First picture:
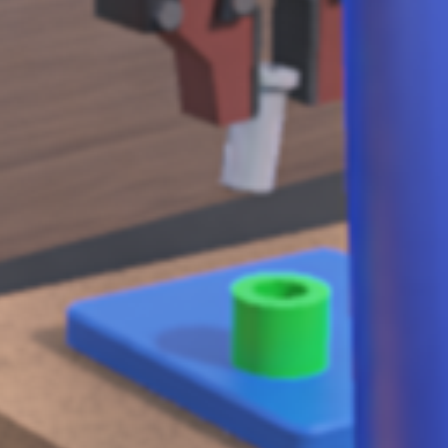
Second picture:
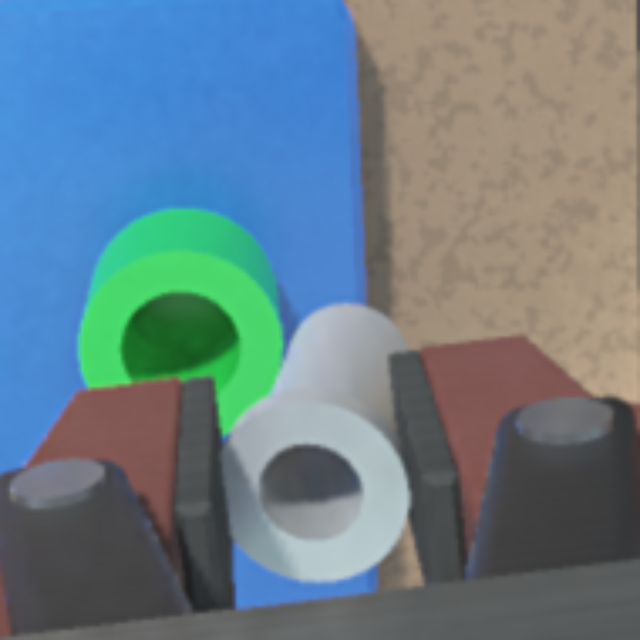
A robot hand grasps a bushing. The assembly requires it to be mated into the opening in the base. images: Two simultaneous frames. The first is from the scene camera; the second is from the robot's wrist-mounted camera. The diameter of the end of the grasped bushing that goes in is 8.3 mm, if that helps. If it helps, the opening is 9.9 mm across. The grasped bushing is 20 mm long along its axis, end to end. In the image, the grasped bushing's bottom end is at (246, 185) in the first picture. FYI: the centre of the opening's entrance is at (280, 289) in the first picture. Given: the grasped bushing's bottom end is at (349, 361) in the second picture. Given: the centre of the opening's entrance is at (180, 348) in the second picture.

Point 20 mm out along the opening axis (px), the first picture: (282, 177)
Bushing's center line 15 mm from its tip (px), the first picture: (259, 96)
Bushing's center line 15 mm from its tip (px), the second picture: (321, 456)
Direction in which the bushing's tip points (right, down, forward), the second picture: [0.16, -0.24, 0.96]
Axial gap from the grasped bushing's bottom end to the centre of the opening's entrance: 22.7 mm
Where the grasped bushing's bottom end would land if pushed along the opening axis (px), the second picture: (330, 263)
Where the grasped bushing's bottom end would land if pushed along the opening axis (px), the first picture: (244, 314)
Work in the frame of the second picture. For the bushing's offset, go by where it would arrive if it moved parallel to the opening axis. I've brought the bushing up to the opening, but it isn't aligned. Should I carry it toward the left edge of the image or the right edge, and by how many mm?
The left edge, 12.5 mm
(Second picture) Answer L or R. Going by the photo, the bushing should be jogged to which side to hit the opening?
L
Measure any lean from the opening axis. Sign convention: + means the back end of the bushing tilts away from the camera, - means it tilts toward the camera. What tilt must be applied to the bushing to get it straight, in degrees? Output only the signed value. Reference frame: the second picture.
-2
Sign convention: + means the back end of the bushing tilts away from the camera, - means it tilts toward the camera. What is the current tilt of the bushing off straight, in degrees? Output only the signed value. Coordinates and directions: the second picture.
+2
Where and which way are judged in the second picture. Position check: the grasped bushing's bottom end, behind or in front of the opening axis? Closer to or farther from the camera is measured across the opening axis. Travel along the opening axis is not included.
In front
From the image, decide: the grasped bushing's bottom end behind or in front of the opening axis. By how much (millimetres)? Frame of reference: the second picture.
In front, 6.5 mm
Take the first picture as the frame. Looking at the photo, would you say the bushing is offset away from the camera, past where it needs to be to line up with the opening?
No
